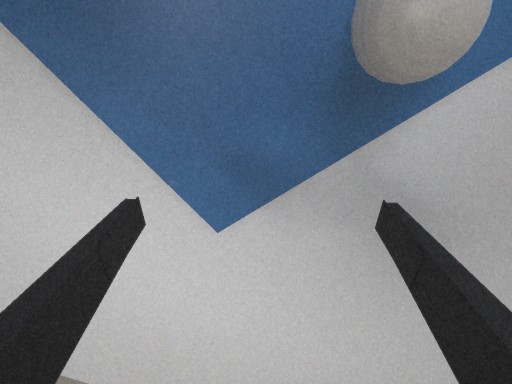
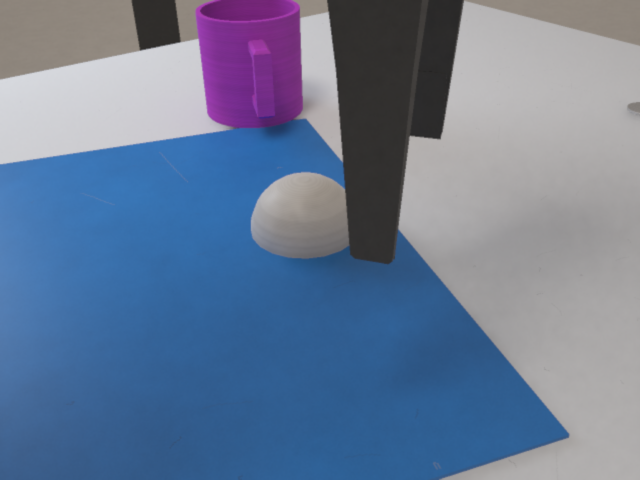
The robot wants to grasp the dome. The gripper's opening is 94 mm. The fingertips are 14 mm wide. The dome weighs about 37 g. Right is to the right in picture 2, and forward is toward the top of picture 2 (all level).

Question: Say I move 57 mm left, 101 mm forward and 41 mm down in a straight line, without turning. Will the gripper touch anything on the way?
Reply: No
